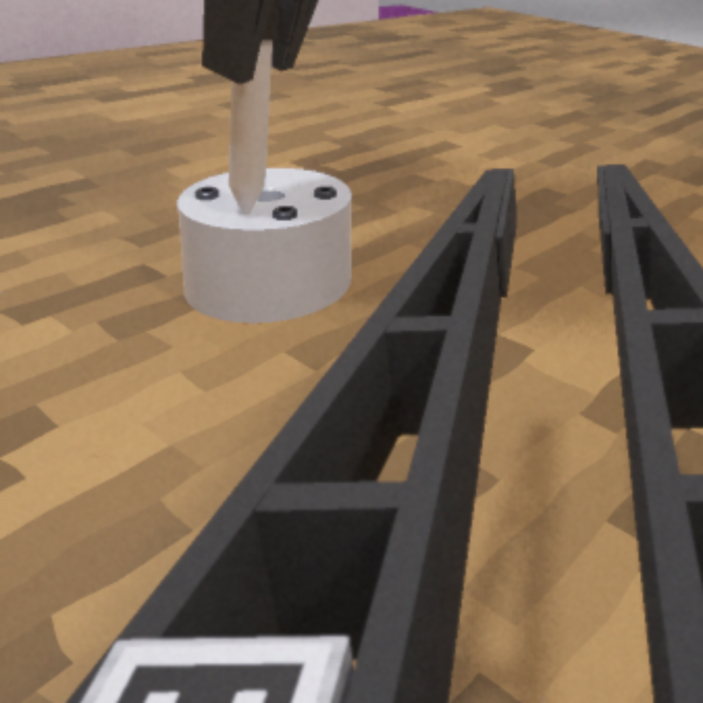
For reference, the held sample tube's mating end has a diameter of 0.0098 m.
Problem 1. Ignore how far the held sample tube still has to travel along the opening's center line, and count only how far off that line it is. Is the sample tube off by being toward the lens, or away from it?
Toward the lens, 14 mm.

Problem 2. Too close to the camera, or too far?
Too close.

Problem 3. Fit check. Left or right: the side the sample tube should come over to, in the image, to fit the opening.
Right

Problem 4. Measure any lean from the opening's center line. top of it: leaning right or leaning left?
right

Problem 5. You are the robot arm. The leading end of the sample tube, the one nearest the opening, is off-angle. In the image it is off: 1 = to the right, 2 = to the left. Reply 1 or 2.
2
